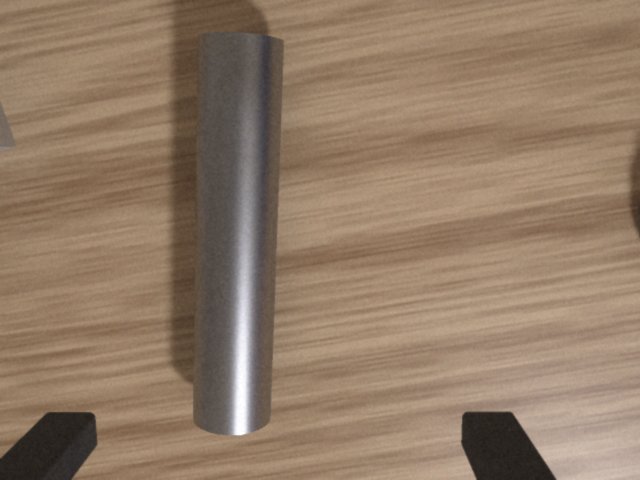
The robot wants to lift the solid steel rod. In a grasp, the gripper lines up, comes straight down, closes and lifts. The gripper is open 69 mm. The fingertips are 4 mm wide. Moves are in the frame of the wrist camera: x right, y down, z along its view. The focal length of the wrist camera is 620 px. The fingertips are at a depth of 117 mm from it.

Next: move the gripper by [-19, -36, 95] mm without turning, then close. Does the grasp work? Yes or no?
Yes

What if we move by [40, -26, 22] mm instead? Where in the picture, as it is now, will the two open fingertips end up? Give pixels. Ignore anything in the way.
[311, 283] and [618, 281]

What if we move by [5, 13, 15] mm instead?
[146, 468] and [470, 468]

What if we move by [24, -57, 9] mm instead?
[232, 138] and [572, 135]

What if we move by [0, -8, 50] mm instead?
[164, 344] and [418, 343]
